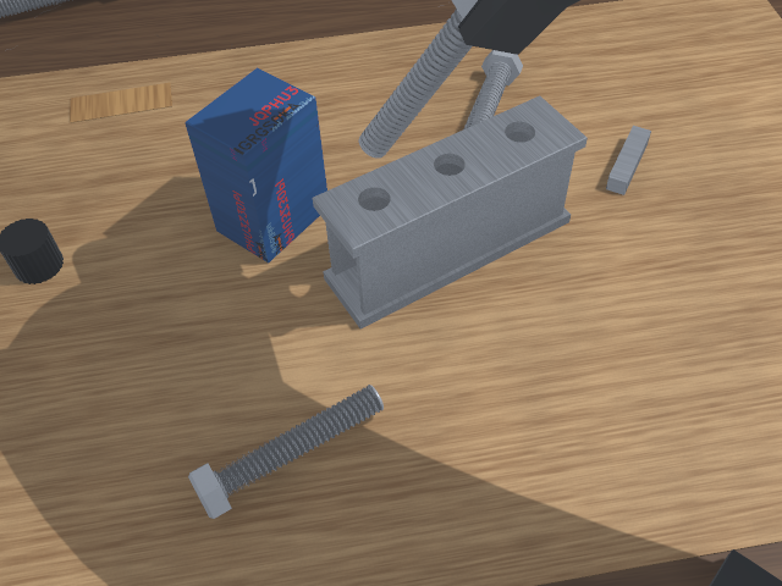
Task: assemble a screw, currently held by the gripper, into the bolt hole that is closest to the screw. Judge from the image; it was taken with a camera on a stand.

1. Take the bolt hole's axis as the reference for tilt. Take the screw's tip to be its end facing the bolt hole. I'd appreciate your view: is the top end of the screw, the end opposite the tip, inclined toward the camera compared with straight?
Yes
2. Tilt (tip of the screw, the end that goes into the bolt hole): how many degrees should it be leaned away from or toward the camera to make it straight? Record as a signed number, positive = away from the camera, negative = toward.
-4°
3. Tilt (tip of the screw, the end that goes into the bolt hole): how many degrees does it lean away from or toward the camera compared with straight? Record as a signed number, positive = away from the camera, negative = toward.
4°
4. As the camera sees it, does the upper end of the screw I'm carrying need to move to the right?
No
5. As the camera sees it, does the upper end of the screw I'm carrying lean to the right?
Yes
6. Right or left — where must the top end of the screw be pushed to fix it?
It must be pushed to the left.
